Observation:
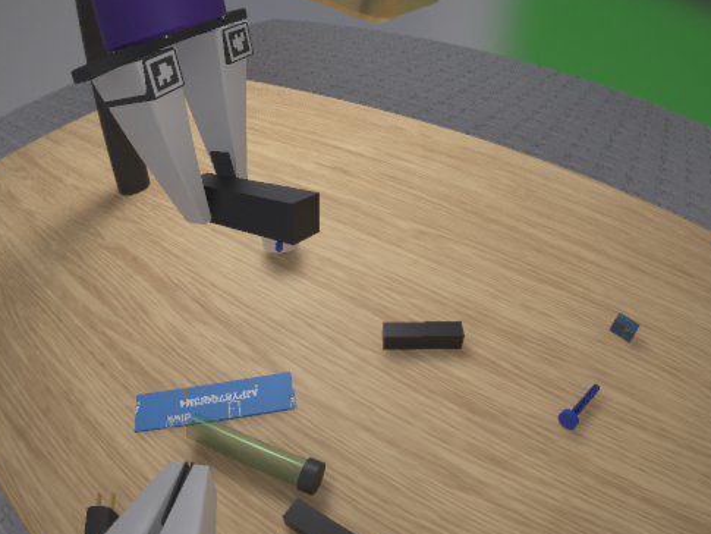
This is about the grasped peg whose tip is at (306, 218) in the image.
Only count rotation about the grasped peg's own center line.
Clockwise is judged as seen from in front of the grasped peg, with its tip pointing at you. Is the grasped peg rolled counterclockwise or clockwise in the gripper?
clockwise
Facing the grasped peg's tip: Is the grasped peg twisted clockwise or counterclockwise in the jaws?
clockwise
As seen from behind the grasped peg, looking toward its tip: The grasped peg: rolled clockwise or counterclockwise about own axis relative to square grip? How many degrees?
14° counterclockwise
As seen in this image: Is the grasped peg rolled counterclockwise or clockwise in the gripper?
clockwise
